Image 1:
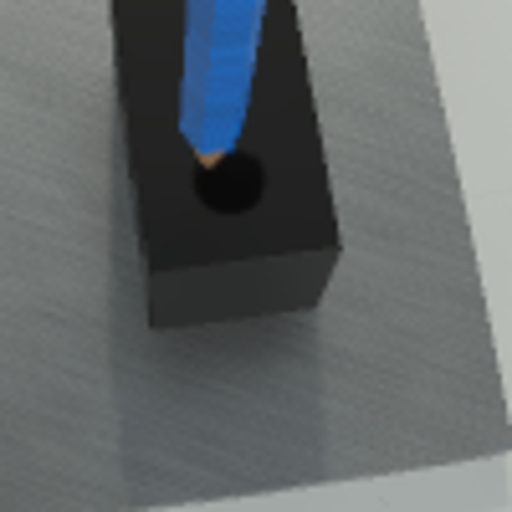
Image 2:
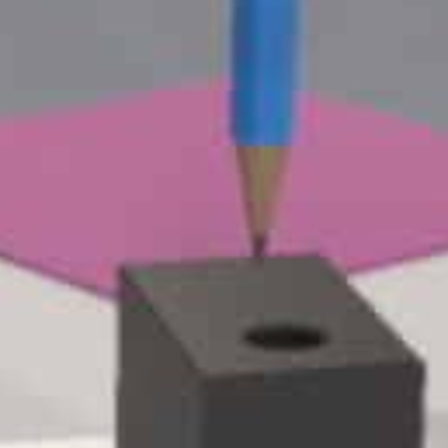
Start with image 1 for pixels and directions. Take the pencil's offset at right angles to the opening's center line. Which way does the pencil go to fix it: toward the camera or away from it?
Away from the camera, 2.5 mm.
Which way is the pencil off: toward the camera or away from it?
Toward the camera, 2.5 mm.
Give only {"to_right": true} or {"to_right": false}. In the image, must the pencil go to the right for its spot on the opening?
{"to_right": true}
